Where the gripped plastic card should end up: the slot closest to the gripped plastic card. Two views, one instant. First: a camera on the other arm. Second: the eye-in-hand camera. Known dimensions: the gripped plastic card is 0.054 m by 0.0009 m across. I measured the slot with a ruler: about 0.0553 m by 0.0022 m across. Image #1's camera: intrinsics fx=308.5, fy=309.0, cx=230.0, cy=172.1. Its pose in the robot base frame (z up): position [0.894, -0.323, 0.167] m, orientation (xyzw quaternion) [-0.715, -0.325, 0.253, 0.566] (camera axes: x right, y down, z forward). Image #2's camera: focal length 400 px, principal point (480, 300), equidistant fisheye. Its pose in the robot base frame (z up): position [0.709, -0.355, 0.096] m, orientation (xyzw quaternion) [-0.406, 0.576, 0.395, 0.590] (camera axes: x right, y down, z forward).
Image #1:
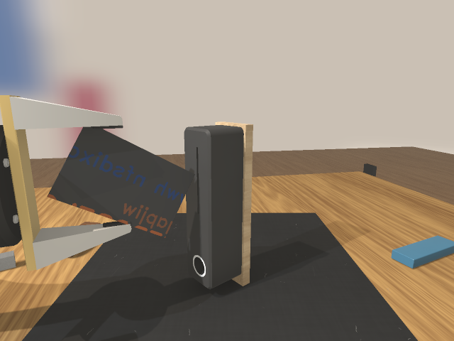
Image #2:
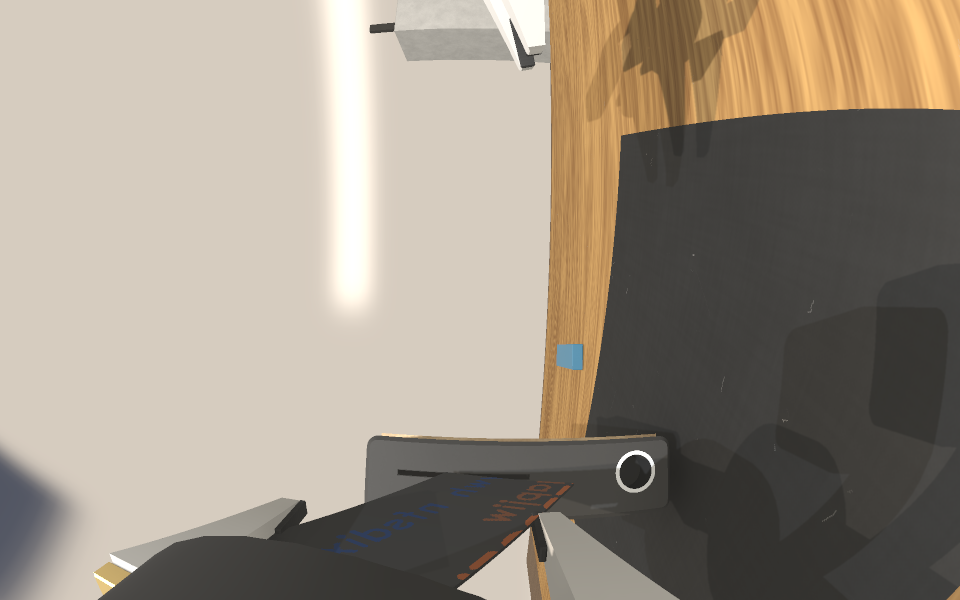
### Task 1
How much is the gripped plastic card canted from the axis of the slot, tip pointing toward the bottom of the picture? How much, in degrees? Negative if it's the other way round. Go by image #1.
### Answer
33
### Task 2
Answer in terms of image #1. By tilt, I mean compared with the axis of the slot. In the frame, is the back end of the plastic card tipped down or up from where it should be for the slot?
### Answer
up
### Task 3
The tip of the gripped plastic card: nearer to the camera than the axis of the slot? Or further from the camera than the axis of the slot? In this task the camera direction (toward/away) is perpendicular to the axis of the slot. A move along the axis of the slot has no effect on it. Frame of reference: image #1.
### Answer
Further
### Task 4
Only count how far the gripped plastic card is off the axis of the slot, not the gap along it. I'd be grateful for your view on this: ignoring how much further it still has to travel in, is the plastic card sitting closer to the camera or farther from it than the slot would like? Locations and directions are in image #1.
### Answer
farther
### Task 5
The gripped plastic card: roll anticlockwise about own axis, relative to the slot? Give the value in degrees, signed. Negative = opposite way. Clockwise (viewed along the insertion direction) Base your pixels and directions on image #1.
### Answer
1
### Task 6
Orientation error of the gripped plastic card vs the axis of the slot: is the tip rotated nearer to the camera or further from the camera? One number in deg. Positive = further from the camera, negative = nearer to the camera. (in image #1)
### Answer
-2
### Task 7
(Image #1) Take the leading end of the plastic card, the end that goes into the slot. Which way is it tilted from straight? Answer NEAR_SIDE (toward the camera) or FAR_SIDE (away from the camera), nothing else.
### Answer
NEAR_SIDE
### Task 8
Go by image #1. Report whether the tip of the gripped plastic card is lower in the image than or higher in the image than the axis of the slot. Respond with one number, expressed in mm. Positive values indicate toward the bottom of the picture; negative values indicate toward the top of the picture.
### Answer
15.5
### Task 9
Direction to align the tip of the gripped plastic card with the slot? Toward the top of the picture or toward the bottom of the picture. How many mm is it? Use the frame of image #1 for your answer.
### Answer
15.5 mm up
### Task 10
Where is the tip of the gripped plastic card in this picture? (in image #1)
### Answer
(180, 205)
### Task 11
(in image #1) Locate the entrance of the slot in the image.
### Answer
(197, 181)
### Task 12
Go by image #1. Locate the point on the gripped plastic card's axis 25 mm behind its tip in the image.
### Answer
(151, 193)
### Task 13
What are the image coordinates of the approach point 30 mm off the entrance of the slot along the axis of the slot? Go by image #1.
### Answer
(164, 188)
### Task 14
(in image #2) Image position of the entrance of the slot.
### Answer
(463, 476)
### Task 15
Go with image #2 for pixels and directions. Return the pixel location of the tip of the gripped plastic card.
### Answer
(505, 479)
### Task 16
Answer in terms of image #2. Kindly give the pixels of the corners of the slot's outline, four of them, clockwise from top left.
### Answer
(398, 469), (528, 474), (528, 479), (398, 474)
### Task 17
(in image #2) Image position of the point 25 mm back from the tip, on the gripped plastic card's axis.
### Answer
(469, 499)
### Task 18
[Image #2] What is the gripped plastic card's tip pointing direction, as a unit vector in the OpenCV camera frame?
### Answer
[0.51, 0.11, 0.85]
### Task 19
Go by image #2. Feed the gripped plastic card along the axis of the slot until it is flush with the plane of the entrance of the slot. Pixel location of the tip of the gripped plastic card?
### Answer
(502, 476)
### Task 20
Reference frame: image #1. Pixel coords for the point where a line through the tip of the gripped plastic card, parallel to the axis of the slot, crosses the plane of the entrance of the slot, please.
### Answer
(198, 201)
